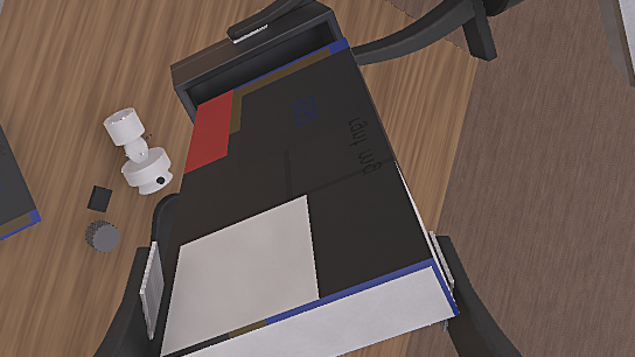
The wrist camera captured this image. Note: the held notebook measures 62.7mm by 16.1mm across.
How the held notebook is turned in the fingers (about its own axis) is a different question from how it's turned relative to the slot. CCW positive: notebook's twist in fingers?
+24°
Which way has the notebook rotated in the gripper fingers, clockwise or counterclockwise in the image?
Counterclockwise
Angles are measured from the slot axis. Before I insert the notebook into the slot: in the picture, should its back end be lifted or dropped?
Lifted
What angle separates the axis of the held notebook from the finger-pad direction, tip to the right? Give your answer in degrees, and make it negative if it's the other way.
0
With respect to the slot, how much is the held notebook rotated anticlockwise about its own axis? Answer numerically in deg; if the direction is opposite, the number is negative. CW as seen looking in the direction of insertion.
3
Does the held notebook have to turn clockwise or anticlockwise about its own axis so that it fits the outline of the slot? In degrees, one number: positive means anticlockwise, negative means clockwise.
-3
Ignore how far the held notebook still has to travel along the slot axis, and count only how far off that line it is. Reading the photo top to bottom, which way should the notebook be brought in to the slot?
Toward the top
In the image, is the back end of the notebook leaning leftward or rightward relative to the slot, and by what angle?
Leftward, 11°
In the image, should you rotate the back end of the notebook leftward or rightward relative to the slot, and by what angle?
Rightward, 11°
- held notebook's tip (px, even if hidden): [278, 88]
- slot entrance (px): [265, 75]
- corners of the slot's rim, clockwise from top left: [185, 91], [327, 21], [342, 59], [204, 127]
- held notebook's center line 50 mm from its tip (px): [283, 154]
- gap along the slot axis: 14.0 mm
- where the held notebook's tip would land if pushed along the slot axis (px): [271, 78]
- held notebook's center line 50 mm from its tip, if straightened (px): [313, 135]
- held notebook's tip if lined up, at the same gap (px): [272, 84]
